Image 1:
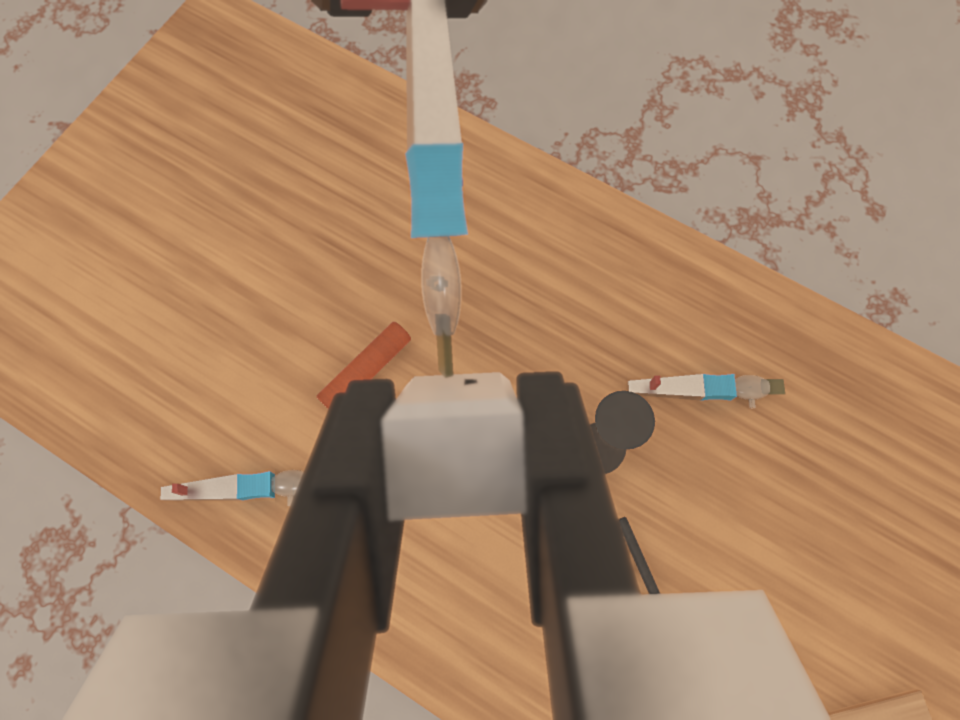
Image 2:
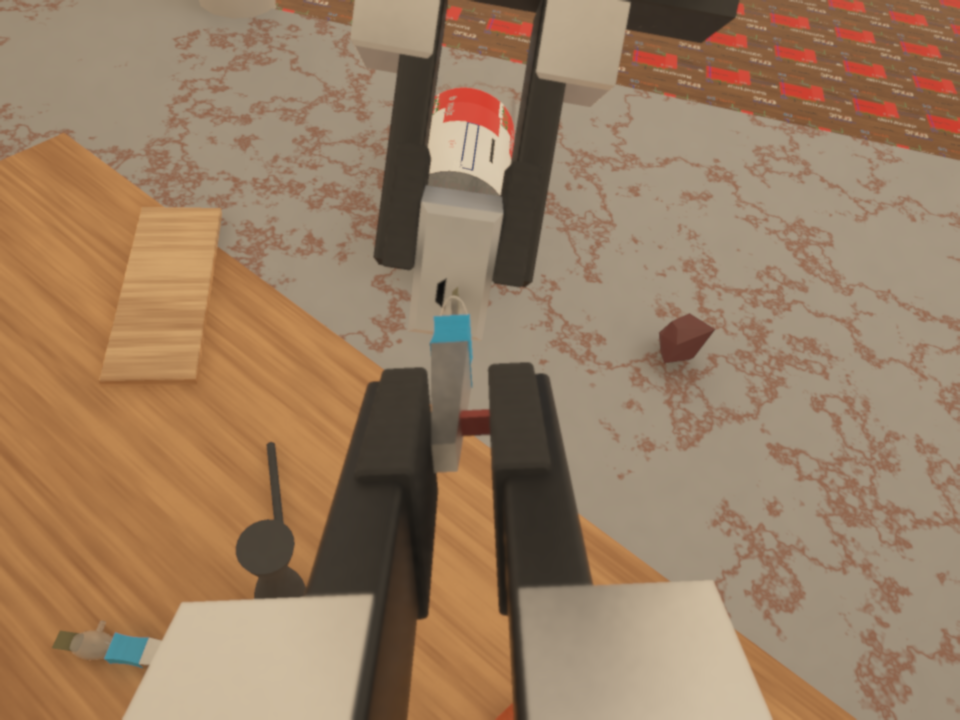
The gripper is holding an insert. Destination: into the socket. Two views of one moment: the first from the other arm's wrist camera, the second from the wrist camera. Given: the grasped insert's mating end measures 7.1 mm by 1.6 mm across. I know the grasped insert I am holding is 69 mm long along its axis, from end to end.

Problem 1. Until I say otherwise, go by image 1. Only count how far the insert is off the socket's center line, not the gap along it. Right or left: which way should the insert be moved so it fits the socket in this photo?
right

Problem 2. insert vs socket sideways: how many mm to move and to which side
4.0 mm, right

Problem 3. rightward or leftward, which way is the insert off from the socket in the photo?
leftward

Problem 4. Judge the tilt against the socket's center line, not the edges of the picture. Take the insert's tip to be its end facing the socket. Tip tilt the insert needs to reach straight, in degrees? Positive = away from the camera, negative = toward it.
-3°

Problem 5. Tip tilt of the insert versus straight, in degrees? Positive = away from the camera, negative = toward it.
+3°

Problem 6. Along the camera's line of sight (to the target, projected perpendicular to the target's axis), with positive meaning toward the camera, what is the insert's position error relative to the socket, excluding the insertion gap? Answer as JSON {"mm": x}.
{"mm": -0.7}
